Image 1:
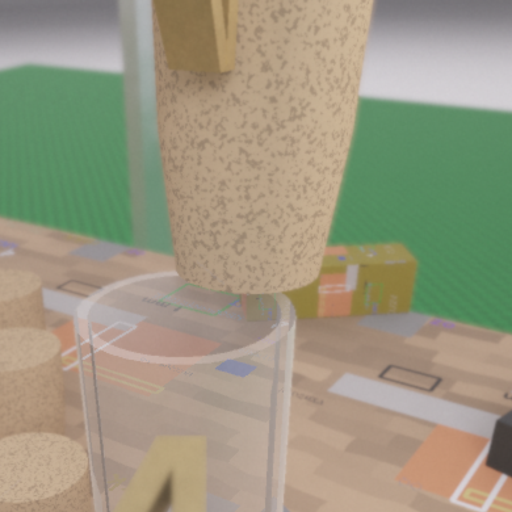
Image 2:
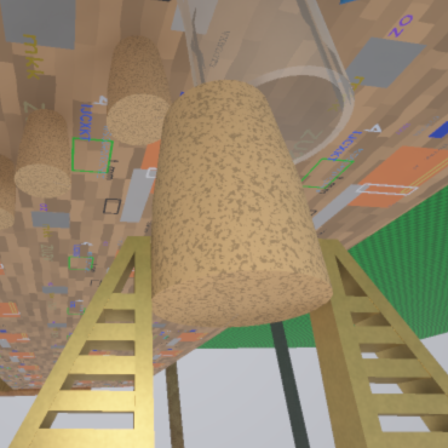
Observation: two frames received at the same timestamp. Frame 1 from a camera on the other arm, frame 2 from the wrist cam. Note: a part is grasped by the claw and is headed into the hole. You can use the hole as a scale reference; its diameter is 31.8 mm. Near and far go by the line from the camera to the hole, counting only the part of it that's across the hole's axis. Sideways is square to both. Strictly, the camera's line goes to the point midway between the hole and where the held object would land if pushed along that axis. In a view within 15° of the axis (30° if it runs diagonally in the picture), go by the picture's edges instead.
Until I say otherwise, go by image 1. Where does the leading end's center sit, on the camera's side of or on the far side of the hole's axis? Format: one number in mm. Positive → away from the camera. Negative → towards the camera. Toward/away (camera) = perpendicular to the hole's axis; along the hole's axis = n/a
14
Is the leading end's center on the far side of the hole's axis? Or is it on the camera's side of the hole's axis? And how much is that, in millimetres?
14 mm to the far side
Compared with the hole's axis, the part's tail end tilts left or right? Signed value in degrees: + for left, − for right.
-1
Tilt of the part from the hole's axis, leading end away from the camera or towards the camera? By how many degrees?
3 deg towards
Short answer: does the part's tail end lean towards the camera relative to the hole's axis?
No
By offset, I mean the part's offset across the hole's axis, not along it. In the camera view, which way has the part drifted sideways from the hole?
To the right
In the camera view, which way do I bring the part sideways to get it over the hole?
To the left
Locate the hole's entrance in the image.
(184, 312)
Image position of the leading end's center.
(247, 268)
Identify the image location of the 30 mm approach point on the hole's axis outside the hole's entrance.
(179, 113)
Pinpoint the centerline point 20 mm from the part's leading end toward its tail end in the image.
(253, 146)
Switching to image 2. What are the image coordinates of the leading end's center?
(214, 124)
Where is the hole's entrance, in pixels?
(274, 129)
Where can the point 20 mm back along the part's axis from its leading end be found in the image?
(222, 192)
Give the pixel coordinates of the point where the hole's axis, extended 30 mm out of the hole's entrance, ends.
(302, 231)
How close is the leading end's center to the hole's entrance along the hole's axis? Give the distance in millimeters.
2 mm
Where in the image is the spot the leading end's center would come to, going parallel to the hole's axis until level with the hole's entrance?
(213, 118)
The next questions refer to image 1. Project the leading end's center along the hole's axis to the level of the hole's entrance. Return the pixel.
(246, 279)
